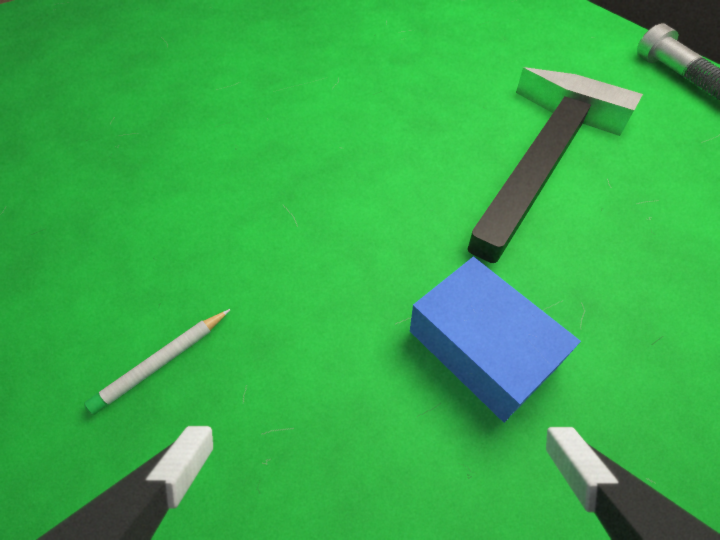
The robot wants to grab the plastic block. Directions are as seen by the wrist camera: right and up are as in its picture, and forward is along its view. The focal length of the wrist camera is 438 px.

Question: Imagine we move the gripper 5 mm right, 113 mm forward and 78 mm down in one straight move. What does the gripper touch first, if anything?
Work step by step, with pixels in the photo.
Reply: Path of the gripper's tip: (377, 438) to (377, 504)
Height above the table: 127 mm to -10 mm
After 125 mm, a finger hits the table at (277, 505).
Answer: The table
